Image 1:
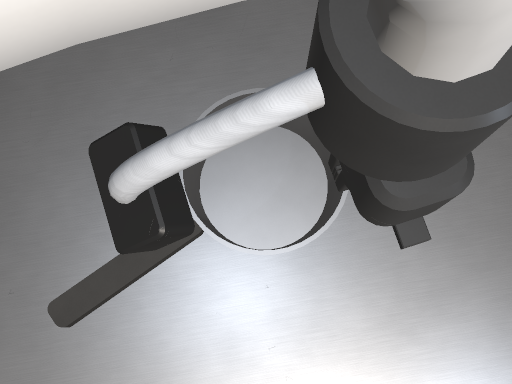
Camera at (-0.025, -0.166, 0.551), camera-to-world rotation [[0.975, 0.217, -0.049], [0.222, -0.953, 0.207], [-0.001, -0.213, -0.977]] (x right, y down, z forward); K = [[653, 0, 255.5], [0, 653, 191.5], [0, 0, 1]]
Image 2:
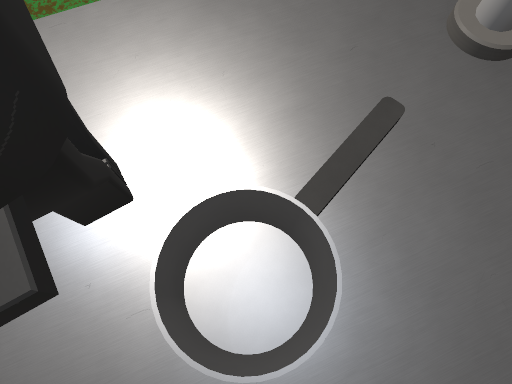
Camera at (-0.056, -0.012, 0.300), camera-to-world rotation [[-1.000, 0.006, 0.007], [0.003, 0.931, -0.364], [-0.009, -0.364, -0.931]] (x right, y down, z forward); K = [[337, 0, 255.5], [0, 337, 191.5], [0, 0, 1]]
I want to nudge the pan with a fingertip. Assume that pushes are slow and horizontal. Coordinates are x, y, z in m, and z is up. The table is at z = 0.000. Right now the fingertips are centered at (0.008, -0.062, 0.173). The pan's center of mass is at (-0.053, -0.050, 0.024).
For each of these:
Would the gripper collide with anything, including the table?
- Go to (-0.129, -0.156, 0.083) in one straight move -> No.
